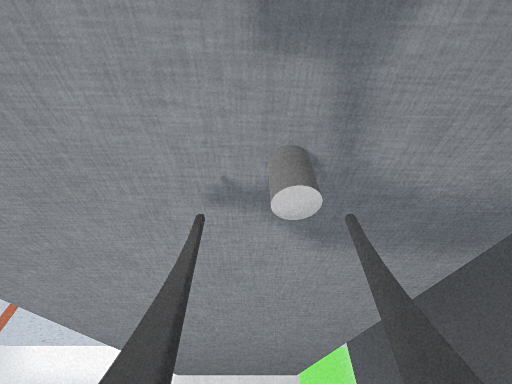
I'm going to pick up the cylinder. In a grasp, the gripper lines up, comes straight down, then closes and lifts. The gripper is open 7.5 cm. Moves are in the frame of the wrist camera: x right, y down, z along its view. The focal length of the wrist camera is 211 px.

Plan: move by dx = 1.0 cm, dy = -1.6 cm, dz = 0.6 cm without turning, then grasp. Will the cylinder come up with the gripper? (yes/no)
yes

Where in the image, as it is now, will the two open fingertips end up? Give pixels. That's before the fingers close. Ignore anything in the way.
(225, 186) and (359, 186)

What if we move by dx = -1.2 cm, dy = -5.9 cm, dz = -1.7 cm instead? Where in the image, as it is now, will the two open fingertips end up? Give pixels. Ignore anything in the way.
(169, 91) and (334, 91)

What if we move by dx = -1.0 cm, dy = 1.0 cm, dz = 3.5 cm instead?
(202, 225) and (309, 225)
